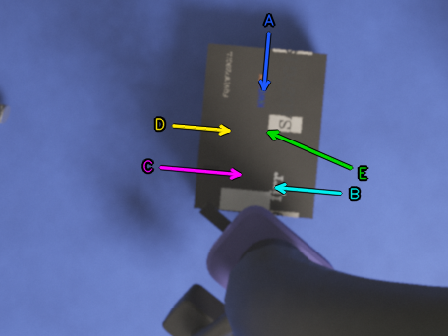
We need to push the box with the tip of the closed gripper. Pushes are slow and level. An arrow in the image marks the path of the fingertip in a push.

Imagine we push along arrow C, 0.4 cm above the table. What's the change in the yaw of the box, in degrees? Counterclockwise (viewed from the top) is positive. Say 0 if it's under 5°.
31
